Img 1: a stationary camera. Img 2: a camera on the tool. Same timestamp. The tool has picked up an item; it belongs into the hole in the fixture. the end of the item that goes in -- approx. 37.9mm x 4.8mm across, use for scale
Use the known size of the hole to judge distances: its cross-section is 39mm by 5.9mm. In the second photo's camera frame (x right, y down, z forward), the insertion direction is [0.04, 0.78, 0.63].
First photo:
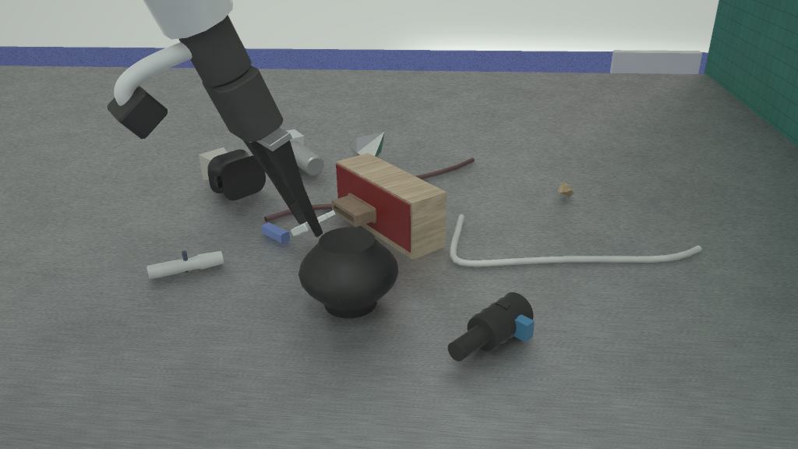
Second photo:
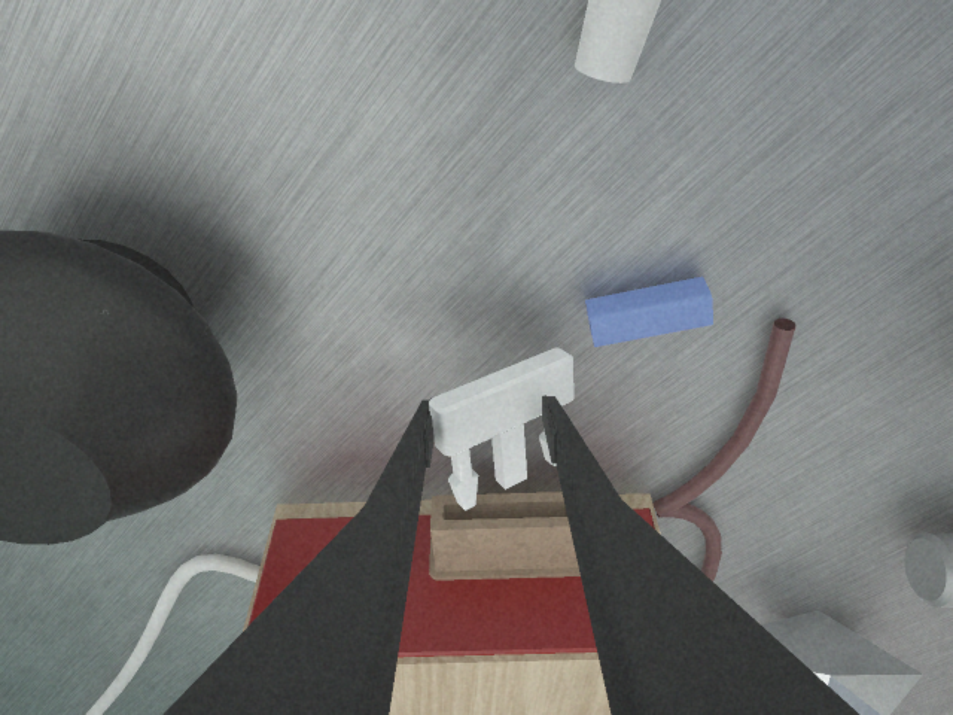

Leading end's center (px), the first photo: [328, 215]
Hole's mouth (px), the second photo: [506, 510]

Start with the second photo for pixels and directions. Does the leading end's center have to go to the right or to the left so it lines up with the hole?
Left

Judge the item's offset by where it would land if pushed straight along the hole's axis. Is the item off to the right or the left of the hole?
It's off to the right.
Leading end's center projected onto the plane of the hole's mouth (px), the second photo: [511, 517]
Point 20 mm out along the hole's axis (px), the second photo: [505, 466]

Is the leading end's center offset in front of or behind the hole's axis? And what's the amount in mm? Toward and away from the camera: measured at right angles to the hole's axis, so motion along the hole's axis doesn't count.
3 mm in front
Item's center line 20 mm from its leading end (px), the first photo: [311, 223]
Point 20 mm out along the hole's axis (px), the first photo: [326, 219]

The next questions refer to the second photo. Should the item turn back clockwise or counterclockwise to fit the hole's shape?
clockwise
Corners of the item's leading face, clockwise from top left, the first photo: [320, 215], [333, 210], [335, 214], [323, 219]

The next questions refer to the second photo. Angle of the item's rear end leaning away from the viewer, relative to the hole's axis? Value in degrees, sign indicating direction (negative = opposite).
+9
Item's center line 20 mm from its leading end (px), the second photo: [507, 423]
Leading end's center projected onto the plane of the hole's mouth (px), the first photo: [342, 210]
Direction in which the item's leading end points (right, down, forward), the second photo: [0.09, 0.86, 0.50]
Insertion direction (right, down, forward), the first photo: [0.81, -0.28, 0.52]

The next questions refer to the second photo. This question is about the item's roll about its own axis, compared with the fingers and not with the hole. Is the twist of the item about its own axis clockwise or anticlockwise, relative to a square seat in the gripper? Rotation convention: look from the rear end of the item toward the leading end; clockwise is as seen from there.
Anticlockwise
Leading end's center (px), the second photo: [511, 480]
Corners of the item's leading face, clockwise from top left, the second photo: [456, 501], [554, 453], [564, 461], [464, 510]
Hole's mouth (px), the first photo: [343, 213]
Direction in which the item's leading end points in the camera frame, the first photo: [0.77, -0.43, 0.48]
